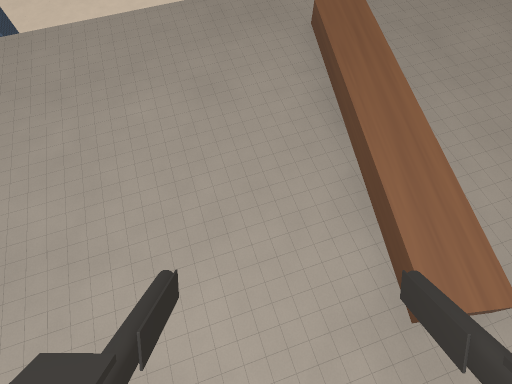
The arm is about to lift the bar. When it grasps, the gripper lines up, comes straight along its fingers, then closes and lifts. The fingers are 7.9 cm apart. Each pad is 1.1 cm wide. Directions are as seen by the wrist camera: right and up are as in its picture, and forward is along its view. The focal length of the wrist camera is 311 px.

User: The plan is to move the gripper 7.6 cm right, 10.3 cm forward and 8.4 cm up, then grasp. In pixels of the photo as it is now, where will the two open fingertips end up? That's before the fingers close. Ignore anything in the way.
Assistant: [326, 117] and [441, 116]

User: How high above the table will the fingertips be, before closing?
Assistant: 1.0 cm

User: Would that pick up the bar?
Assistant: Yes.
